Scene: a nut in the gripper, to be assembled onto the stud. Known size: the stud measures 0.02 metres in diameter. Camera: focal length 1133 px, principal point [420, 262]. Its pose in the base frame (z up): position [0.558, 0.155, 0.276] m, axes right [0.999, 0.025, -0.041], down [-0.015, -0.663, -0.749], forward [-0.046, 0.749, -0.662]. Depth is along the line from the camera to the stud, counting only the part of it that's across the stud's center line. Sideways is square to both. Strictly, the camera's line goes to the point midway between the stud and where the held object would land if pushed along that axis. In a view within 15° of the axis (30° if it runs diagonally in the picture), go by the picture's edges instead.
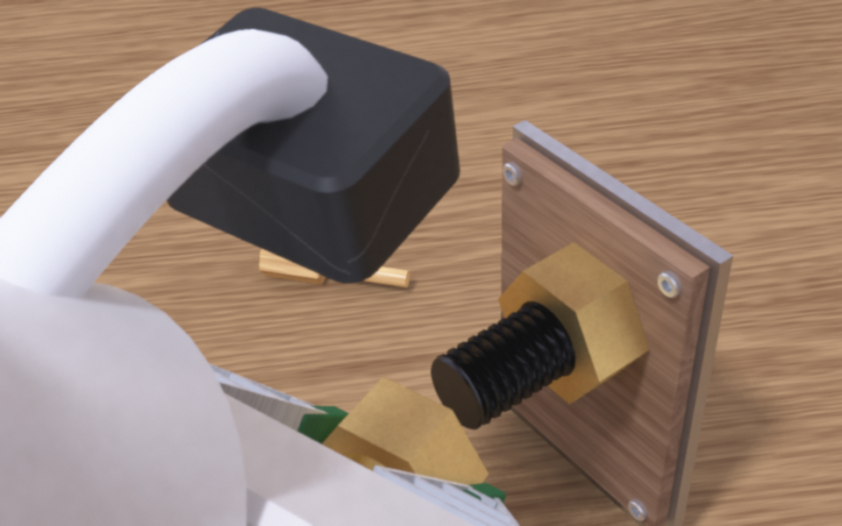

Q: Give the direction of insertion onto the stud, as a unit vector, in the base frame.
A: [0.78, 0.62, 0.00]
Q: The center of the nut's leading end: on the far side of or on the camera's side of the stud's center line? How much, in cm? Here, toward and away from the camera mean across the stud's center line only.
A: Far side, 0.18 cm
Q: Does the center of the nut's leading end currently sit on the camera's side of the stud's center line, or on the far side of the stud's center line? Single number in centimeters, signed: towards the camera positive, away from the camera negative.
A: -0.18
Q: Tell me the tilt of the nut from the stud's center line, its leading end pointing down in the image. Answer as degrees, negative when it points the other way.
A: -15
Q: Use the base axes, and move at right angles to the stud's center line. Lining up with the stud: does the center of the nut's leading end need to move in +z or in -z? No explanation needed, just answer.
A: +z
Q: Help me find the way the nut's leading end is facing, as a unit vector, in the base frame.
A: [0.54, 0.84, 0.01]
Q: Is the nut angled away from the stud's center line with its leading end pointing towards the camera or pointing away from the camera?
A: Away
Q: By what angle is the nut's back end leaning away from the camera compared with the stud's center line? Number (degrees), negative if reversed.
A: -11
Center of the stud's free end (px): [454, 394]
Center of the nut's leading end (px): [421, 438]
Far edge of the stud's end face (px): [441, 403]
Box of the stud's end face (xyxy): [430, 360, 478, 428]
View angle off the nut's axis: 60°
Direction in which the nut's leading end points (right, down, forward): [0.56, -0.57, 0.60]
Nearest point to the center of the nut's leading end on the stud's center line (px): [413, 419]
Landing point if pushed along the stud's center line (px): [461, 413]
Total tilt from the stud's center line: 19°
